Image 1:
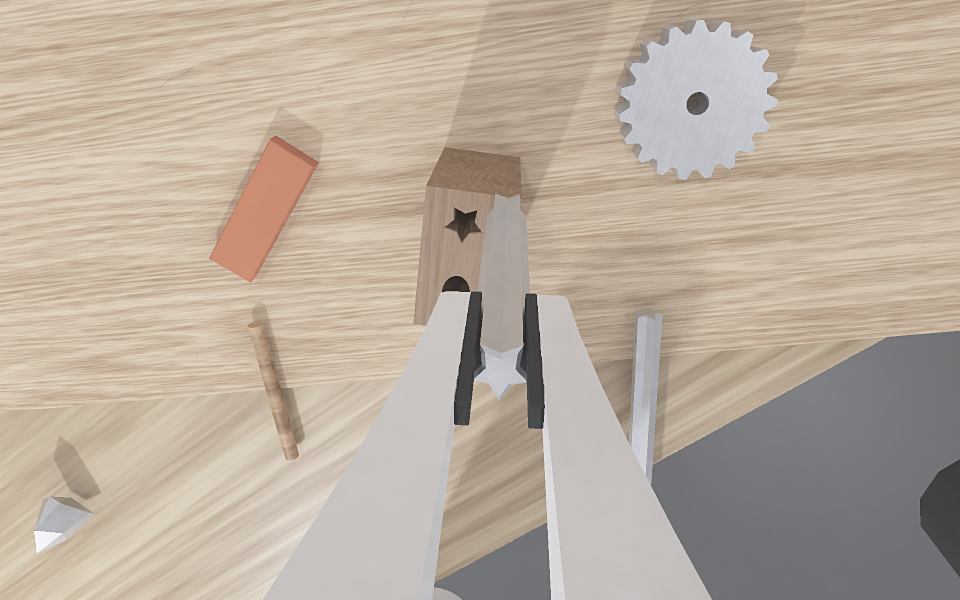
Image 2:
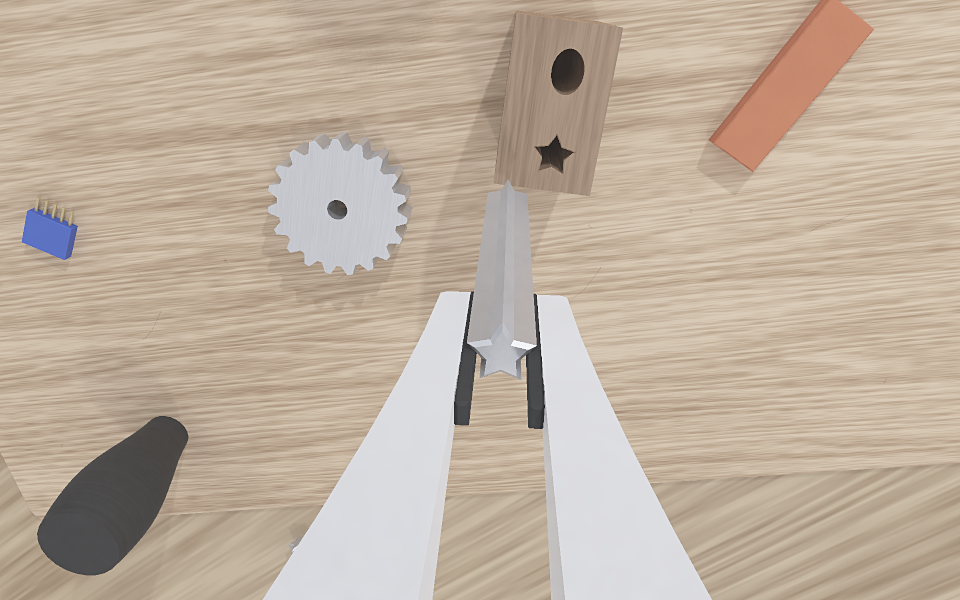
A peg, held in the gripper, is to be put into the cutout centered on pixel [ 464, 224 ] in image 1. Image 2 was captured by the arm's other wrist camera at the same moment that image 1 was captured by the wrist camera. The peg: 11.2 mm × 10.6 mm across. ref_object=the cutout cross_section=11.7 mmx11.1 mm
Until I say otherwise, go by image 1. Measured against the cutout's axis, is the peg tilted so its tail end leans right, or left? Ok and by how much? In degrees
0.0°
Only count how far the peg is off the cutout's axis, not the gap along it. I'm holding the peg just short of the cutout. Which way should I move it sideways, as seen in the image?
Left.
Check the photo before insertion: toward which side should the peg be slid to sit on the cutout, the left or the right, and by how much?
The left, 12.1 mm
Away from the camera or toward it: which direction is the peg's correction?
Away from the camera.
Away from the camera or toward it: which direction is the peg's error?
Toward the camera.
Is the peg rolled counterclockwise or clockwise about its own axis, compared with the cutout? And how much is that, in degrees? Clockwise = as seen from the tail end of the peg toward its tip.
5.9° counterclockwise
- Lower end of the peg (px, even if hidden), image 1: [506, 208]
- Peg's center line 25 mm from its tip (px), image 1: [505, 237]
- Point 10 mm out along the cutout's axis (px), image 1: [461, 234]
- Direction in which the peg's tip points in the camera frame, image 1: [0.06, -0.41, 0.91]
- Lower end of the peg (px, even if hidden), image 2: [507, 198]
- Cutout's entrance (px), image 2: [553, 156]
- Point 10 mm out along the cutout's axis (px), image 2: [555, 163]
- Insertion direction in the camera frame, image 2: [0.06, -0.41, 0.91]
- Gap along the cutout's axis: 13.9 mm
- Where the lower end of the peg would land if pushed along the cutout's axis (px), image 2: [507, 186]
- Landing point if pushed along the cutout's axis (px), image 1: [507, 195]
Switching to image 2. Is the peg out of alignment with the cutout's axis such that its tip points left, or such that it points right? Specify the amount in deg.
0.0°
